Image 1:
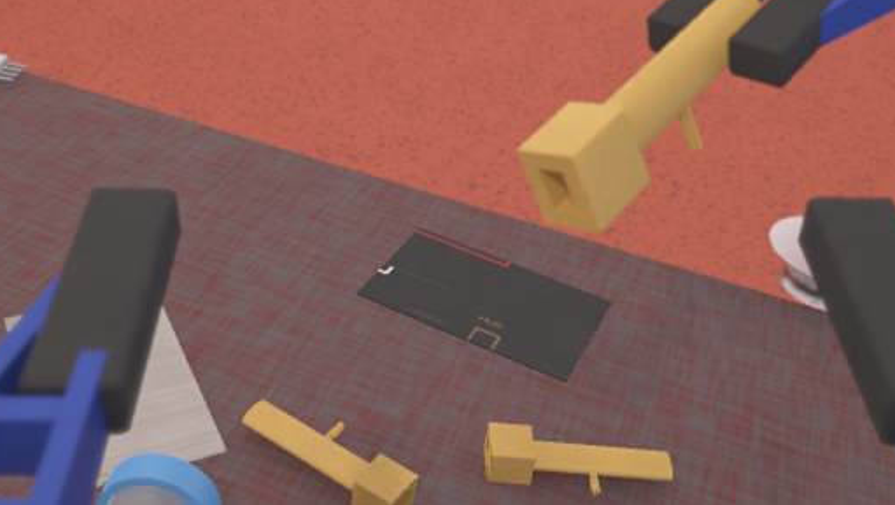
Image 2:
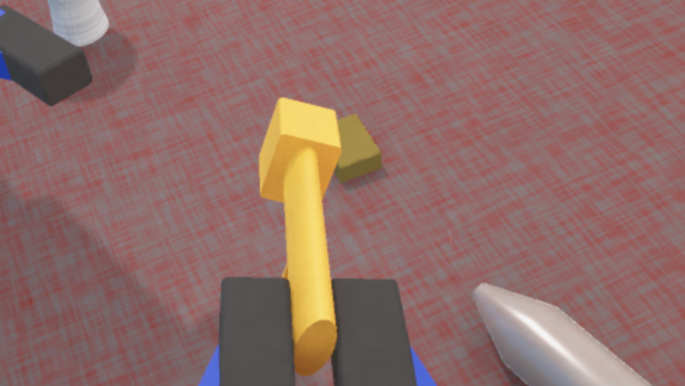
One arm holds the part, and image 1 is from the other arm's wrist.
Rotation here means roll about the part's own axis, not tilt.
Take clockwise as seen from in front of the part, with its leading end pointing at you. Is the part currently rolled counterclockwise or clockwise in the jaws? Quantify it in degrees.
Counterclockwise, 15°

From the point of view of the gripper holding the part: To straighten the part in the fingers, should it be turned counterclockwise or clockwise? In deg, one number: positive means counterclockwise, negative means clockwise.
15
